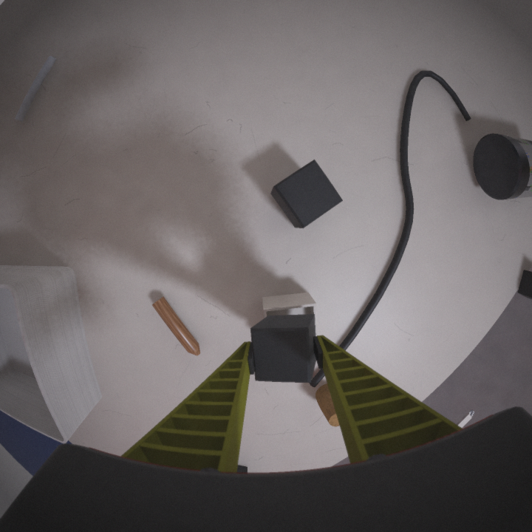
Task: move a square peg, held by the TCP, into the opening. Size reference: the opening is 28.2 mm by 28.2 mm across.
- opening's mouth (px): (291, 330)
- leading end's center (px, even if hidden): (292, 337)
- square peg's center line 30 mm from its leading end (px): (281, 354)
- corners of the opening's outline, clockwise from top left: (266, 311), (313, 306), (315, 347), (270, 353)
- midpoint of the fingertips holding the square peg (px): (284, 346)
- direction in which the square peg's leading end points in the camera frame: [0.27, -0.02, 0.96]
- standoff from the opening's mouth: 7 mm
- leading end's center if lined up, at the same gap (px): (293, 335)
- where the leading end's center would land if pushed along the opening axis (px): (291, 331)
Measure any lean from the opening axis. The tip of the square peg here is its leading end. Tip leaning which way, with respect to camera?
Away from the camera.
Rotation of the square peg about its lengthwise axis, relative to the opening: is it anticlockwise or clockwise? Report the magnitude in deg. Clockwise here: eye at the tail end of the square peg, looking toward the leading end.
0.0°
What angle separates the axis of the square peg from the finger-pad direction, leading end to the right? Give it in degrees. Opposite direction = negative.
13.3
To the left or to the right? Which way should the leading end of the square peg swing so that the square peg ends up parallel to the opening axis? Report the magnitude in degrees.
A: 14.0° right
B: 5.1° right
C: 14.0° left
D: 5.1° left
C
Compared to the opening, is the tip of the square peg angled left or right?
Right.
